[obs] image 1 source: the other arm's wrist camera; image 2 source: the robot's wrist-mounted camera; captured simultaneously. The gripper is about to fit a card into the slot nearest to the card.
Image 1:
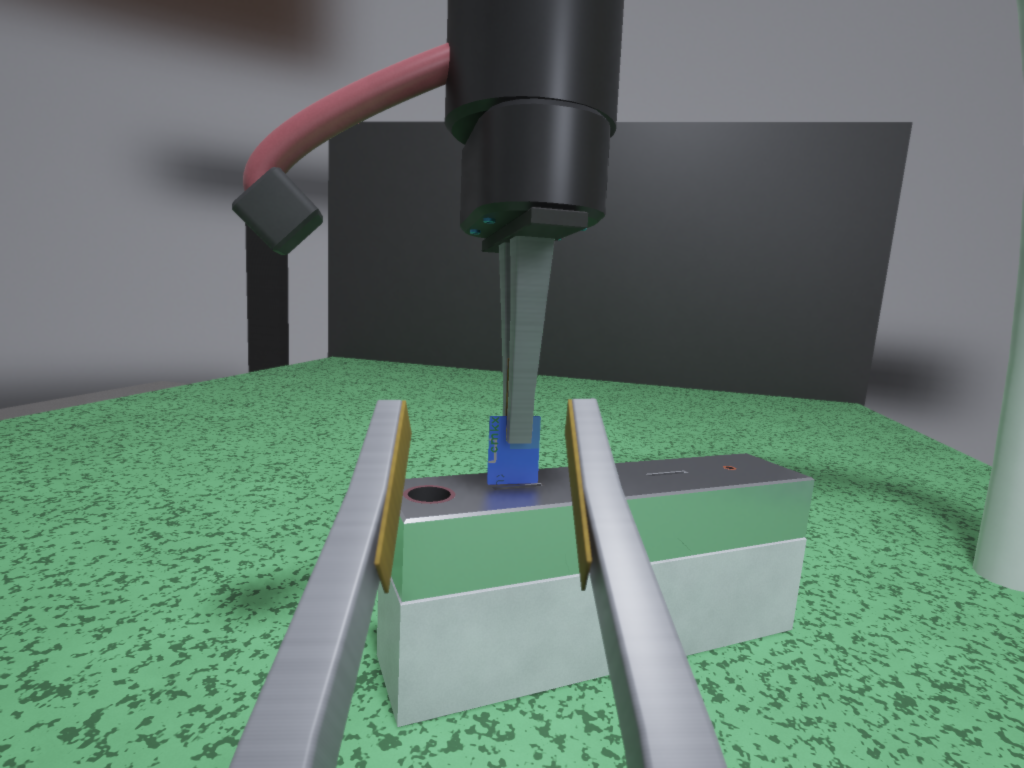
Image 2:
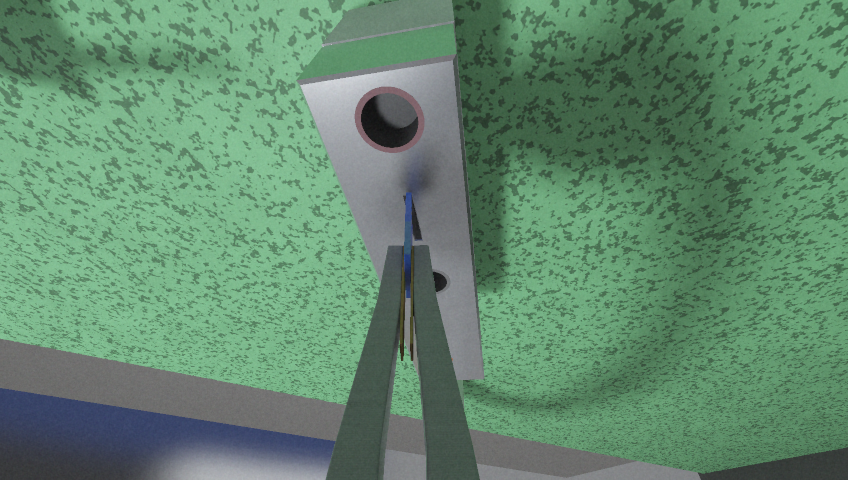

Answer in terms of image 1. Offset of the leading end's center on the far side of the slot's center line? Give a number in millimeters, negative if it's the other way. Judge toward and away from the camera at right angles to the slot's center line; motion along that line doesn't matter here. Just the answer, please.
-2.4

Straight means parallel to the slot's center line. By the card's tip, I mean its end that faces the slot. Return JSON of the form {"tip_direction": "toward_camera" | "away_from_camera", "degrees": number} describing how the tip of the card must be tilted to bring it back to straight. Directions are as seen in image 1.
{"tip_direction": "away_from_camera", "degrees": 2.6}

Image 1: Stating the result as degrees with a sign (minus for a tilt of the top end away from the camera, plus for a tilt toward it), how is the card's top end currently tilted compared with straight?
-2.6°

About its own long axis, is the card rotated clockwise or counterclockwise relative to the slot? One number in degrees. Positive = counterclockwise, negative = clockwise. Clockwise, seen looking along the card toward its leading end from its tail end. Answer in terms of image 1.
-9.6

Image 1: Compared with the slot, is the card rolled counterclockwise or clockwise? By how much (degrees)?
9.6 degrees clockwise

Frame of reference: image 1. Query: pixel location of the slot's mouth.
[518, 486]

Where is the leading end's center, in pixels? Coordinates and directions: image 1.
[512, 483]

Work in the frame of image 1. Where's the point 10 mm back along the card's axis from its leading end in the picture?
[513, 462]

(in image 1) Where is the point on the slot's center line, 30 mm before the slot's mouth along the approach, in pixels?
[522, 424]

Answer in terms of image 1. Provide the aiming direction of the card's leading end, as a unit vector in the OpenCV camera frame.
[-0.04, 0.99, 0.13]

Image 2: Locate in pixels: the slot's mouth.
[413, 219]

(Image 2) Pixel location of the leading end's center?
[409, 216]

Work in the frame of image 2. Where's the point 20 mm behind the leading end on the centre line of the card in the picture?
[408, 252]

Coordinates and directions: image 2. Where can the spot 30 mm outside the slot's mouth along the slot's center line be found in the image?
[409, 275]

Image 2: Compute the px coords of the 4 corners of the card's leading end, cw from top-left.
[405, 192], [411, 192], [412, 237], [407, 237]

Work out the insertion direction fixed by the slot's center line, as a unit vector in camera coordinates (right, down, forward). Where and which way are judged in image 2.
[0.03, -0.71, 0.70]

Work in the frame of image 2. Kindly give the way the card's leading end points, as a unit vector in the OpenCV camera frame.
[-0.02, -0.71, 0.71]

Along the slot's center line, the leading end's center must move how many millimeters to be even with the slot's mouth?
2.1 mm

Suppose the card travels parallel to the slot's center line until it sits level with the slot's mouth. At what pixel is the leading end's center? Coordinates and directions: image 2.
[409, 212]

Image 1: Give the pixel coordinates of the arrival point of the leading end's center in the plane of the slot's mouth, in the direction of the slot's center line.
[512, 487]

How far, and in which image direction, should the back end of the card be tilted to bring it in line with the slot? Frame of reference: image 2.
2.7° to the left
